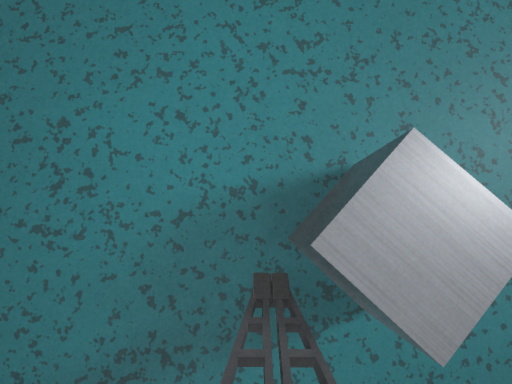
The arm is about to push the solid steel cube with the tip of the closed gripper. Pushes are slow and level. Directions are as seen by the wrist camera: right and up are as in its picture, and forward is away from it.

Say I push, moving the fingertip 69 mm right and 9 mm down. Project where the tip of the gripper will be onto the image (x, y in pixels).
(405, 294)

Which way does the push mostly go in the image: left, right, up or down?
right

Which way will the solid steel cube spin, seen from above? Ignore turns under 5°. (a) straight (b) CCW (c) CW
b

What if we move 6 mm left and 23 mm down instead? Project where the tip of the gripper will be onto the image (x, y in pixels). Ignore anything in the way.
(258, 322)
